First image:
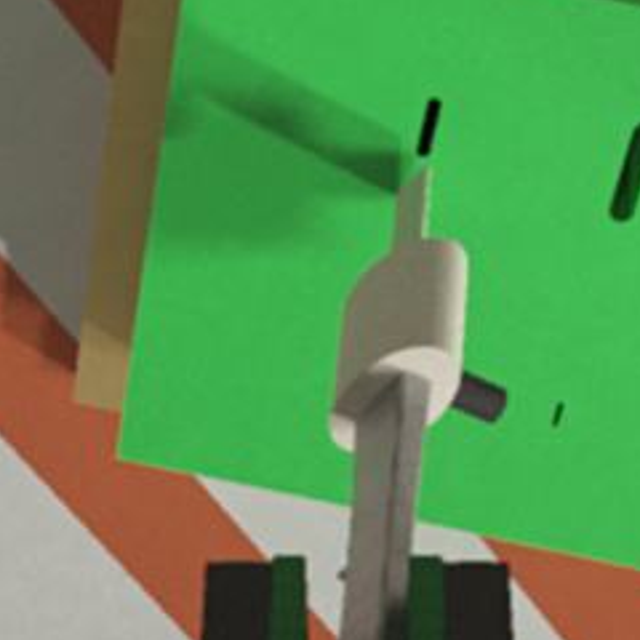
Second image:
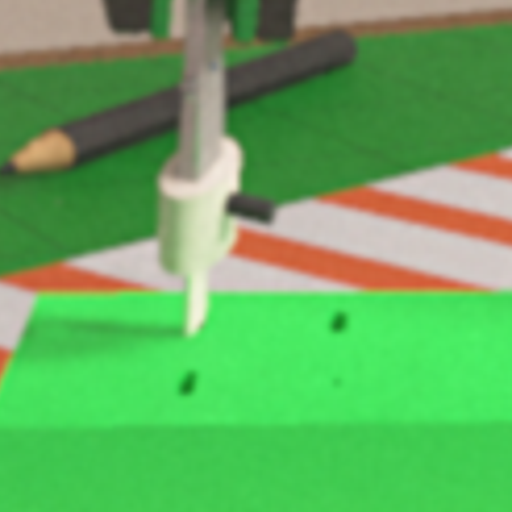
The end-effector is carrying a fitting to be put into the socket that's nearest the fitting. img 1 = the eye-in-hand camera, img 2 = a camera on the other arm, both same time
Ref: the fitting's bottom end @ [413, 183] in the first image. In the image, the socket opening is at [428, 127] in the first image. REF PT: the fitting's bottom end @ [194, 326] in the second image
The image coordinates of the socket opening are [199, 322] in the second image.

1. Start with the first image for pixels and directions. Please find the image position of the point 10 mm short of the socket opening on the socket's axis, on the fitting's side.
[420, 192]
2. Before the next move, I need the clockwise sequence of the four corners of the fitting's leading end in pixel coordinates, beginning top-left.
[424, 163], [432, 167], [402, 201], [394, 198]
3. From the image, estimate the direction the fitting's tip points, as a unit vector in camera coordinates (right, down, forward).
[0.08, -0.84, 0.54]
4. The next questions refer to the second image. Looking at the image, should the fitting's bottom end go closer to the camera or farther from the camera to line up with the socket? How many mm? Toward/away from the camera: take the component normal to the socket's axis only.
4.0 mm farther
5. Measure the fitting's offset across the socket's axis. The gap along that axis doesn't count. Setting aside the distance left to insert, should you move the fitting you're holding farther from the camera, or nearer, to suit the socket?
Farther
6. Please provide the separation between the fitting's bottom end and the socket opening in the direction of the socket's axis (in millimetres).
0.8
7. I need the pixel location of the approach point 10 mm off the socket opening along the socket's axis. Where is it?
[197, 233]
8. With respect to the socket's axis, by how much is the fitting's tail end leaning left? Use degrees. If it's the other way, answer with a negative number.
-2
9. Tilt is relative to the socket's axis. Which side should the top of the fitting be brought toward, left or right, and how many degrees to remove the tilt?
Left, 2°
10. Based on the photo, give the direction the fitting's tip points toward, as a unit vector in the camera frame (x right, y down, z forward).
[-0.12, 0.84, 0.52]
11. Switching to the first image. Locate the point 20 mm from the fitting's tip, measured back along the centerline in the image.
[393, 399]
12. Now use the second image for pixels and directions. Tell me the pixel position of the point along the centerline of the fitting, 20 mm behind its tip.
[200, 168]
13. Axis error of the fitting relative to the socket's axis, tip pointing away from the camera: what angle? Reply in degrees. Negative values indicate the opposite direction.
18
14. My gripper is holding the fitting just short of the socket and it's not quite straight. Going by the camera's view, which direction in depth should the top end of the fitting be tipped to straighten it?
Away from the camera
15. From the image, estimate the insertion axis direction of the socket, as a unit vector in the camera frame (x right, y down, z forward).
[-0.03, 0.97, 0.24]
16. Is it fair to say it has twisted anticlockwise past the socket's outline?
No
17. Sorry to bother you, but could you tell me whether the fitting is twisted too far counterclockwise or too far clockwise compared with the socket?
Clockwise
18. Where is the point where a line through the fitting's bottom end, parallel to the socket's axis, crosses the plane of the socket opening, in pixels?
[194, 333]
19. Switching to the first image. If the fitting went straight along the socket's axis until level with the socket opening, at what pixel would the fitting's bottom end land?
[413, 178]
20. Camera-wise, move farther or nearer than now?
Nearer
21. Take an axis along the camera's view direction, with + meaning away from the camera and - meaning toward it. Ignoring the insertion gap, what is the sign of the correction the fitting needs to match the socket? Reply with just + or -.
-
